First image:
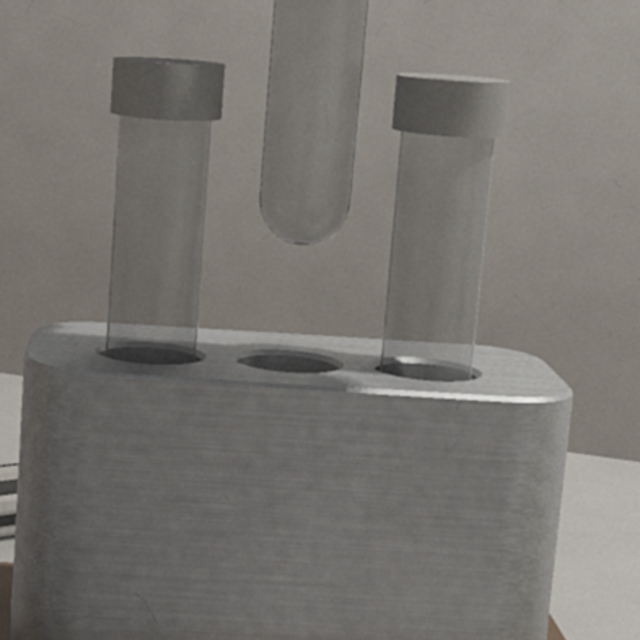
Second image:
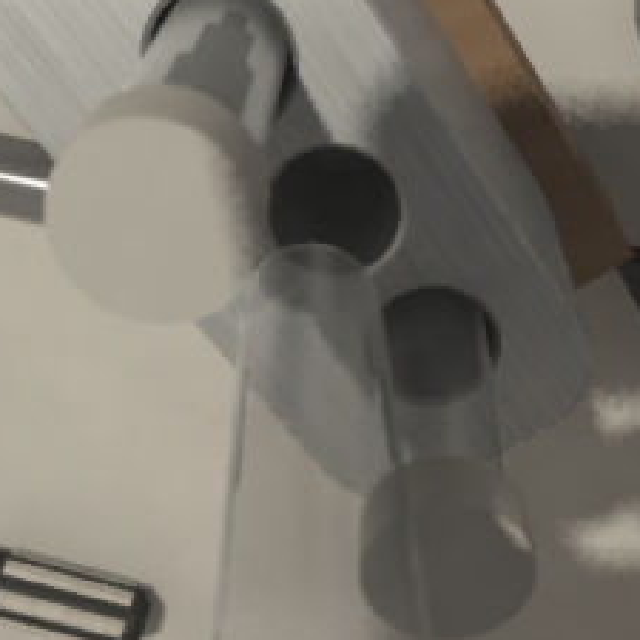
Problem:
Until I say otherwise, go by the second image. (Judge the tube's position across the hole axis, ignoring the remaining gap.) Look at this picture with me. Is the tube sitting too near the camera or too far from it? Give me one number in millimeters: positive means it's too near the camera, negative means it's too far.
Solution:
-0.6 mm
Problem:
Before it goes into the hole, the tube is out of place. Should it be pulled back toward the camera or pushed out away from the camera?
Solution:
Pulled back
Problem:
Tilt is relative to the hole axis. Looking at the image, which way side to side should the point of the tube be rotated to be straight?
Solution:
Right
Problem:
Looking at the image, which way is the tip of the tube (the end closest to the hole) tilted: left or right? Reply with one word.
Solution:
left
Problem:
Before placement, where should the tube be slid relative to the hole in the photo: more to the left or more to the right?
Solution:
It should be slid more to the right.
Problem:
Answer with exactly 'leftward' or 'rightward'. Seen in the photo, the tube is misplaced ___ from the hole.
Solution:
leftward
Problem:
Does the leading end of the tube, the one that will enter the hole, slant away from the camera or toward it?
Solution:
away
